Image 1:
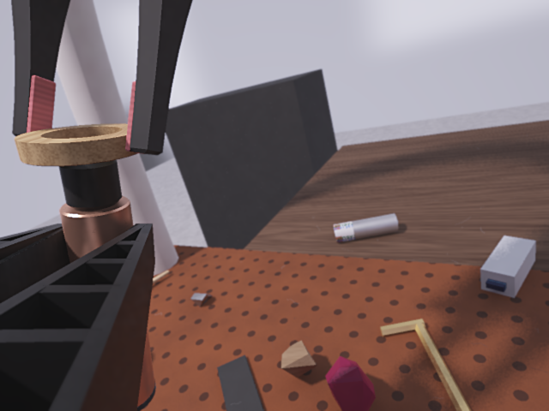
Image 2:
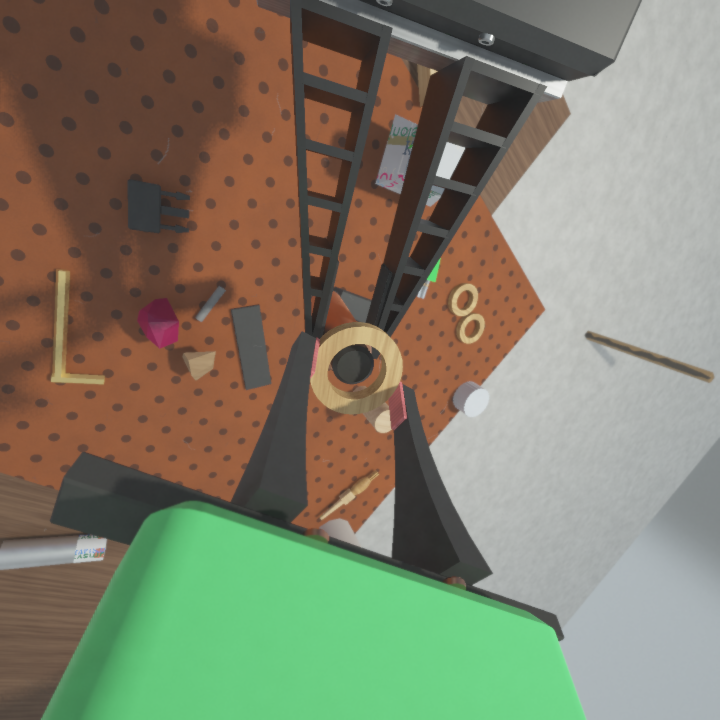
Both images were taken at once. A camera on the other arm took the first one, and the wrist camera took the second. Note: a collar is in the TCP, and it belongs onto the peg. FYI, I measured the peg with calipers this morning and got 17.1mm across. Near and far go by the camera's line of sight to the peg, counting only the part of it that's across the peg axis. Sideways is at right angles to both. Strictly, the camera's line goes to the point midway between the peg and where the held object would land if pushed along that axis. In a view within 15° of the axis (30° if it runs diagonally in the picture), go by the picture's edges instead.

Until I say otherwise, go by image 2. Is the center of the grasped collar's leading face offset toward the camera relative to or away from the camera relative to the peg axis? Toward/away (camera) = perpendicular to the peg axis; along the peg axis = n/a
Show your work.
Image 2: leading end at (353, 365), peg at (354, 366)
Image 1: leading end at (87, 152), peg at (87, 157)
Let g be the gap along the axis, d the offset away from image 2's camera, and s the offset to the right in image 2
s ≈ 0.0 mm
In image 2 it looks -0.4 mm out along the axis: 0.43 g + 0.9 d = -0.4
In image 1 it looks 1.7 mm out along the axis: 0.98 g + 0.2 d - 0.03 s = 1.7
Solving: g = 2.0 mm, d = -1.4 mm
Answer: toward
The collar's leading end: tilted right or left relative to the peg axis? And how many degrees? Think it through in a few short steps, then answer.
Leading end at (353, 365)
10 mm back along its center line: (359, 376)
If it were straight, that would be at (358, 376)
The difference has a component of 0.9 px right
At about 2.71 px/mm, that's 0.9 / 2.71 = 0.3 mm
Its back end leans asin(0.3 / 10) = 2° that way, so its leading end points left
Answer: left, 2°
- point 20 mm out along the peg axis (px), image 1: (76, 93)
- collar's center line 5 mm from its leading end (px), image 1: (84, 136)
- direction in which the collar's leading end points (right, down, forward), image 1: [0.02, 0.93, 0.36]
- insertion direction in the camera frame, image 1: [-0.02, 0.94, 0.35]
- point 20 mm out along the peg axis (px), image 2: (364, 388)
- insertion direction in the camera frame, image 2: [-0.18, -0.36, 0.92]
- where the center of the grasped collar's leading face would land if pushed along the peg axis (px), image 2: (352, 363)
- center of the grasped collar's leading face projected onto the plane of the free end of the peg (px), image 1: (88, 158)
